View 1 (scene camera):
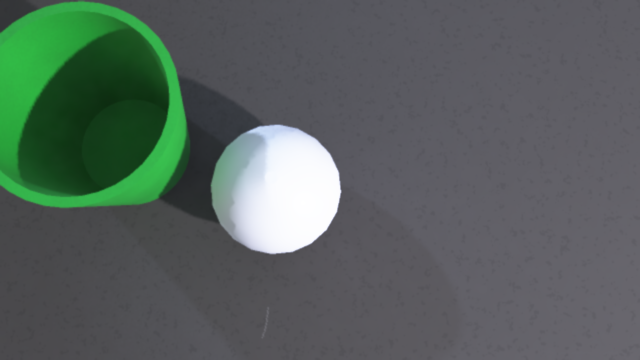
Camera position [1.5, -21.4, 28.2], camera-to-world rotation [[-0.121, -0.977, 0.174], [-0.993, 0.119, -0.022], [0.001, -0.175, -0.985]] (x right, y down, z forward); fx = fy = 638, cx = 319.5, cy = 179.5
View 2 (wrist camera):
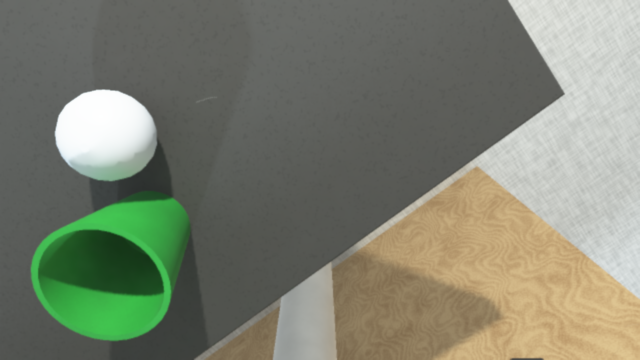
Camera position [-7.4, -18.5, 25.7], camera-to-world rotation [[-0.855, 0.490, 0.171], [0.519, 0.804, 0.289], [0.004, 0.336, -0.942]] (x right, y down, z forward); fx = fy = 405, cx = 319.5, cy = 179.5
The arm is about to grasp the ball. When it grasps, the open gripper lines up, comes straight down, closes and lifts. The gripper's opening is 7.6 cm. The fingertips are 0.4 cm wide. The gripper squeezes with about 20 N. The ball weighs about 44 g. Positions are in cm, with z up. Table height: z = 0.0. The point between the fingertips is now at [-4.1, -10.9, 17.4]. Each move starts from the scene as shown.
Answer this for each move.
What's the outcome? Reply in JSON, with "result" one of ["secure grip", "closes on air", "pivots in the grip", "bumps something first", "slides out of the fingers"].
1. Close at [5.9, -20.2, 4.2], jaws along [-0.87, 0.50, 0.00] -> {"result": "slides out of the fingers"}
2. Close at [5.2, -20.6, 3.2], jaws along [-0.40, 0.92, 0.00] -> {"result": "secure grip"}
